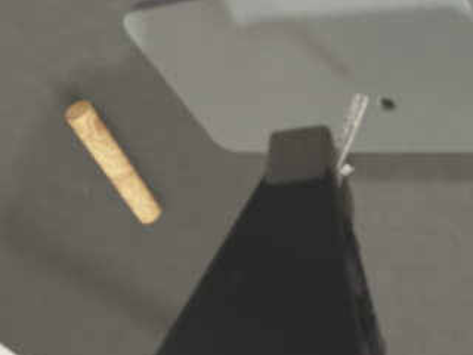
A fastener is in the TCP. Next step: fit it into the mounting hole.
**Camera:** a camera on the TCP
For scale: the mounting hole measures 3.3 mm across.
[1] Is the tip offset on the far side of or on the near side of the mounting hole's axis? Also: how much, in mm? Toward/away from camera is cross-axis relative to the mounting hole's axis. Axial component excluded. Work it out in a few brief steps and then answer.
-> Tip at (360, 98), mounting hole at (386, 105)
Gap along the axis ≈ 2.8 mm
Pushed straight in, it lands at (364, 89)
Its miss has a component of 6.6 px to the near side
Scale that way ≈ 2.76 px/mm
Offset = 6.6 / 2.76 = 2.4 mm
So: 2.4 mm to the near side
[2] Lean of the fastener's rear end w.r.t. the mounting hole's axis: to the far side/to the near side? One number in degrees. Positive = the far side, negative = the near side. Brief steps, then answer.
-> Tip at (360, 98)
10 mm back along its center line: (346, 133)
If it were straight, that would be at (346, 133)
The difference has a component of 0.0 px to the near side
At about 2.71 px/mm, that's 0.0 / 2.71 = 0.0 mm
Its rear end leans asin(0.0 / 10) = 0° that way
So: 0
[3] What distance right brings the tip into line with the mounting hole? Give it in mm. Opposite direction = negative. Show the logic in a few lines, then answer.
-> Tip at (360, 98), mounting hole at (386, 105)
Gap along the axis ≈ 2.8 mm
Pushed straight in, it lands at (364, 89)
Its miss has a component of 26.1 px left
Scale that way ≈ 4.5 px/mm
Offset = 26.1 / 4.5 = 5.8 mm
So: 5.8
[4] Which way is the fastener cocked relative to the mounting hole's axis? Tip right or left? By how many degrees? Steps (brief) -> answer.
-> Tip at (360, 98)
10 mm back along its center line: (346, 133)
If it were straight, that would be at (346, 133)
The difference has a component of 0.0 px right
At about 4.83 px/mm, that's 0.0 / 4.83 = 0.0 mm
Its rear end leans asin(0.0 / 10) = 0° that way
So: 0°
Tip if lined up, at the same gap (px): (382, 114)
